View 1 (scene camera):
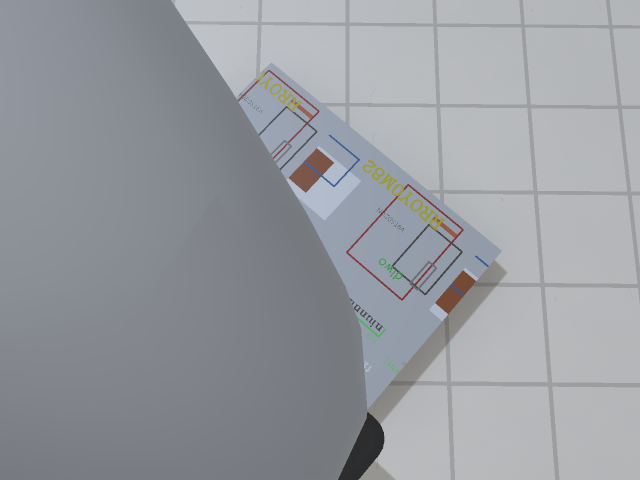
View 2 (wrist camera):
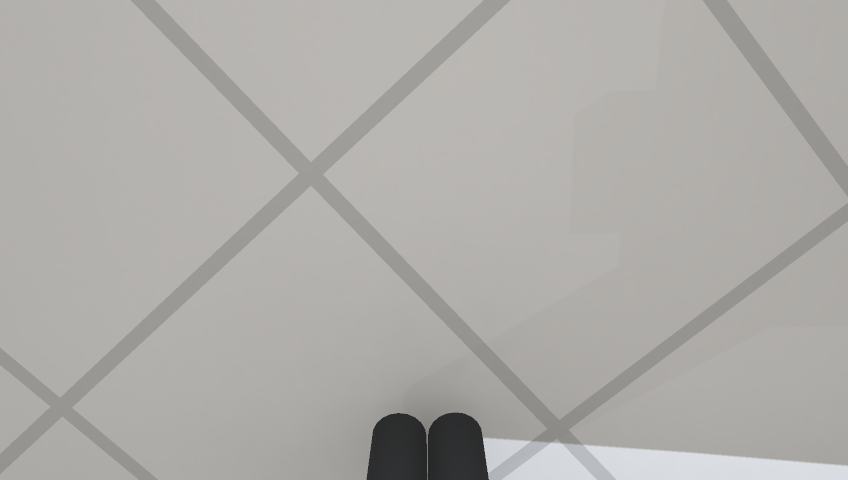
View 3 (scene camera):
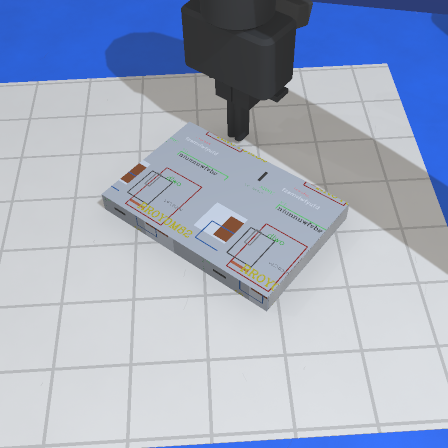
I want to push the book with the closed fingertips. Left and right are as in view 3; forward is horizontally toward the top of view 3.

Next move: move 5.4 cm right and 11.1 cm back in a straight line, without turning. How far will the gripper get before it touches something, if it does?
About 4.3 cm
